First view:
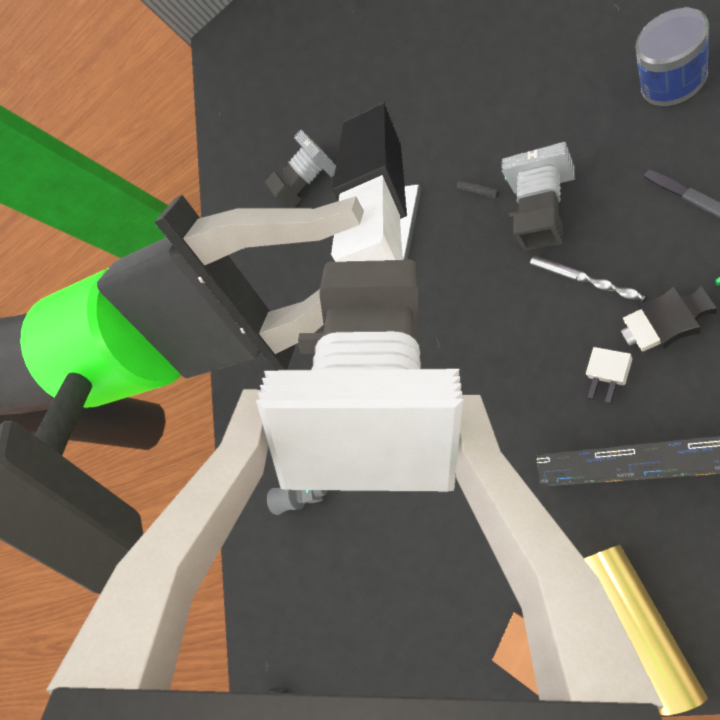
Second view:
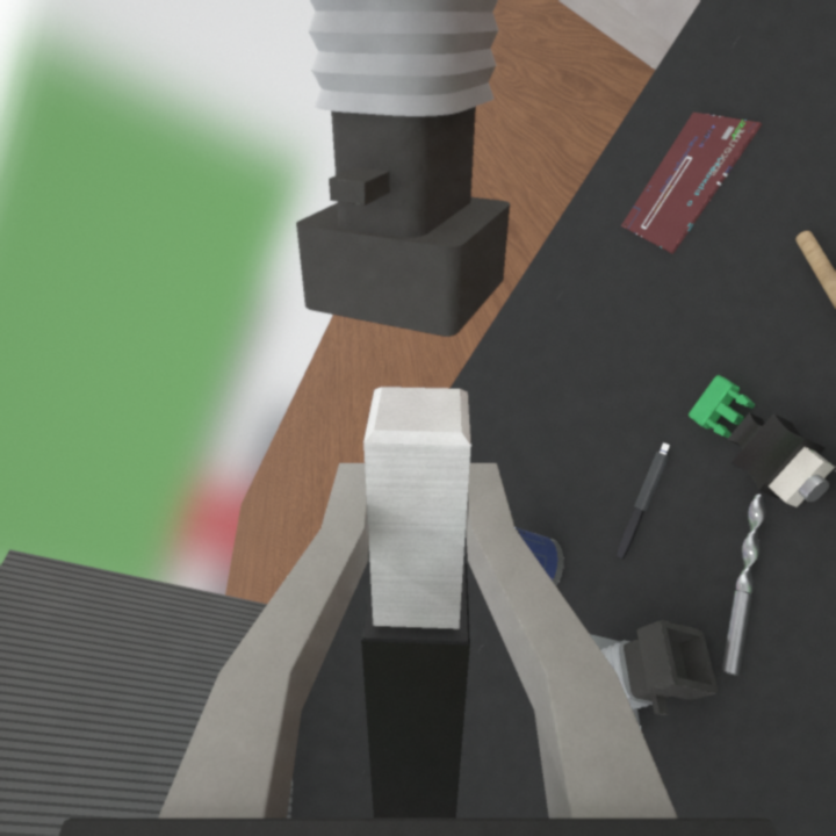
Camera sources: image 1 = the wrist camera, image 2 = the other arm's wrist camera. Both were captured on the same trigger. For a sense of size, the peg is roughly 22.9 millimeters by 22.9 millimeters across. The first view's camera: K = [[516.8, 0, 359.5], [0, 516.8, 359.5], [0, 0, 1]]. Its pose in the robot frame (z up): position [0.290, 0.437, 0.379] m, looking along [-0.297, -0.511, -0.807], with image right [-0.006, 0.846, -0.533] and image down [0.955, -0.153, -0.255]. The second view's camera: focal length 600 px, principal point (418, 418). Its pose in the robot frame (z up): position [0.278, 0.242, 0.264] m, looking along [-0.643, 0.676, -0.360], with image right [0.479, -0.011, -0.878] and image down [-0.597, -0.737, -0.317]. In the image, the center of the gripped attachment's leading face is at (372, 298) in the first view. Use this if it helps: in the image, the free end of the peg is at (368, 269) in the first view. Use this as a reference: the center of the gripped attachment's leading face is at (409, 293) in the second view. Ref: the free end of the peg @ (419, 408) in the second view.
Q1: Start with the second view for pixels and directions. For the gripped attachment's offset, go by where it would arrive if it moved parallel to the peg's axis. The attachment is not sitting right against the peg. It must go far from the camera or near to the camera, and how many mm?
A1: Near to the camera, by 3.2 mm.

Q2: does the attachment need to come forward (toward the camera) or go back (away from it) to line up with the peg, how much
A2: forward, 3.2 mm

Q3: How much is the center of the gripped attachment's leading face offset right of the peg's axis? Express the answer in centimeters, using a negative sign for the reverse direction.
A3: -0.23

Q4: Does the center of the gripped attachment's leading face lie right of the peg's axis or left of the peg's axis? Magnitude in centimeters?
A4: Left, 0.23 cm

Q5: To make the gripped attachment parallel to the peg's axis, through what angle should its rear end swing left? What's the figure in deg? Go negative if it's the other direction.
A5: 0

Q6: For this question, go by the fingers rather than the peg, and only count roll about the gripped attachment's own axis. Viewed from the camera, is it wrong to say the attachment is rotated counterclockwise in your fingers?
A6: No

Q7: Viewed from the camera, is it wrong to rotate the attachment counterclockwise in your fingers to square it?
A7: Yes

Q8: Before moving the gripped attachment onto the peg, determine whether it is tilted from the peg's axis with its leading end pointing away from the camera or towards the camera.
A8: Away

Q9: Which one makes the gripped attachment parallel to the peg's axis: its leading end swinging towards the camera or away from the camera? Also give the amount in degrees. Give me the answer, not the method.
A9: Towards, 2°

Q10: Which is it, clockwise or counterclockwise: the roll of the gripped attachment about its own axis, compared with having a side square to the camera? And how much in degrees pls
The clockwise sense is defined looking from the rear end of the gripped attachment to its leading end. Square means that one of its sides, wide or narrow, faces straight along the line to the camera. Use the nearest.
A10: Clockwise, 24°

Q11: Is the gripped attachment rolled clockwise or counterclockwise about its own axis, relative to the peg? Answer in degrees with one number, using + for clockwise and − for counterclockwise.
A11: 21

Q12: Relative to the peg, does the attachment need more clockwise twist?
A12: No.
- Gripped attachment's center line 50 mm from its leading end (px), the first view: (365, 395)
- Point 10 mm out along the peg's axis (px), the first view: (367, 282)
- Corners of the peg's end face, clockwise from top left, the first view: (337, 259), (380, 242), (398, 279), (357, 294)
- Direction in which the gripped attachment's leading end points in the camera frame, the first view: [0.05, -0.67, 0.74]
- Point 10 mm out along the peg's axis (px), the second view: (419, 369)
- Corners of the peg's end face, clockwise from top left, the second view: (381, 387), (459, 388), (461, 432), (373, 430)
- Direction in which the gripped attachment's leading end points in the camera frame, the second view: [-0.01, 0.83, 0.56]
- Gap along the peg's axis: 2.64 cm
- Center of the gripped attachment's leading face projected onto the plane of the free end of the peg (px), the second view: (409, 401)
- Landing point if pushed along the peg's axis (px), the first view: (372, 261)
